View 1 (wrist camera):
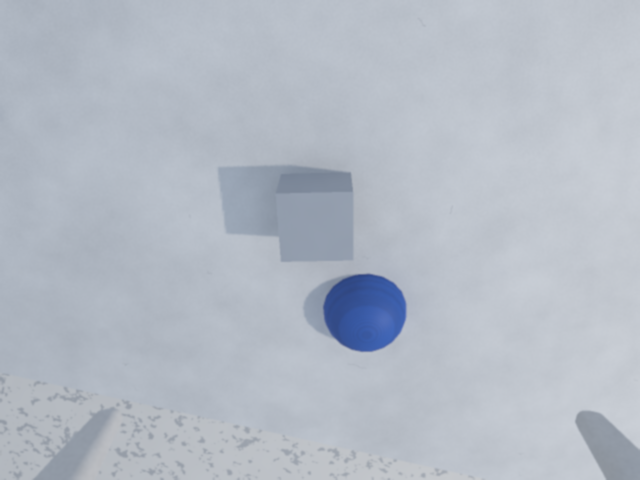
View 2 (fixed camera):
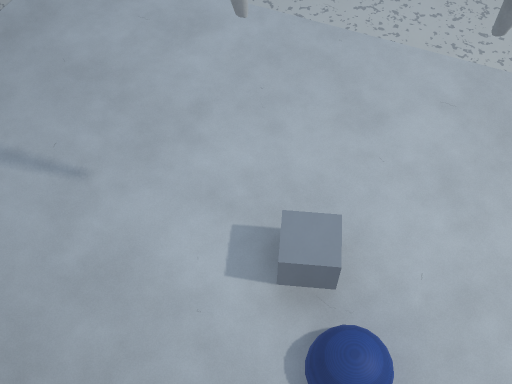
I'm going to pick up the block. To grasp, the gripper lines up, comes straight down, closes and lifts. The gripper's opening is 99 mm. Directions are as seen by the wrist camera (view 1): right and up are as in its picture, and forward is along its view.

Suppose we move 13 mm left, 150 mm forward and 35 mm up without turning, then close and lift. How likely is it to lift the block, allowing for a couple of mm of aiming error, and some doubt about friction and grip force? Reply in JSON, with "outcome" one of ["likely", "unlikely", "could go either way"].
{"outcome": "could go either way"}

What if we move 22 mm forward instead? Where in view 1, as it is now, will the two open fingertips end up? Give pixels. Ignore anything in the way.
[155, 385] and [531, 387]

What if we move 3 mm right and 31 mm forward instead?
[175, 377] and [529, 378]

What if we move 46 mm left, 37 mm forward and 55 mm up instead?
[14, 186] and [352, 184]

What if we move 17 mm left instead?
[44, 415] and [496, 417]

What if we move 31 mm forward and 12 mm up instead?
[165, 335] and [518, 335]

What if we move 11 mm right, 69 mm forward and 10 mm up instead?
[229, 320] and [508, 320]

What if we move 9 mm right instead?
[161, 414] and [614, 417]
